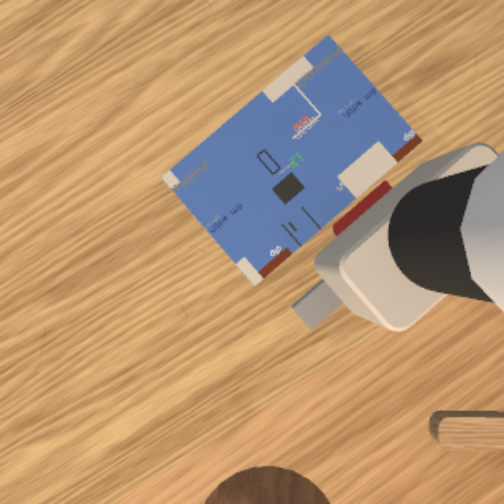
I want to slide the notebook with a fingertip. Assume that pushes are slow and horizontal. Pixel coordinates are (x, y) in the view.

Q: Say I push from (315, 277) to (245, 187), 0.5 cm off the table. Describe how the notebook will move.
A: It slides, and turns clockwise by about 30° (seen from above).
